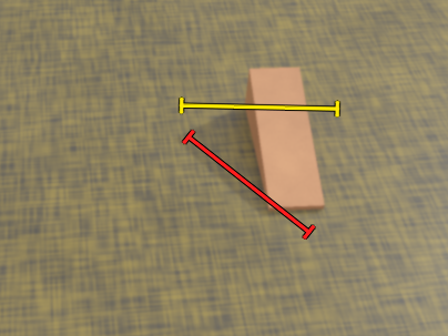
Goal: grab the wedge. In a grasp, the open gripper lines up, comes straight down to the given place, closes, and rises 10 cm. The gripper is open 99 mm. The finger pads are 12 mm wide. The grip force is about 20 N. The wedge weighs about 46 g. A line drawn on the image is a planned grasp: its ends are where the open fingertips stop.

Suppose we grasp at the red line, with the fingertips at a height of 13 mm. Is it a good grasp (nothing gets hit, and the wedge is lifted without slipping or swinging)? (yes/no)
no
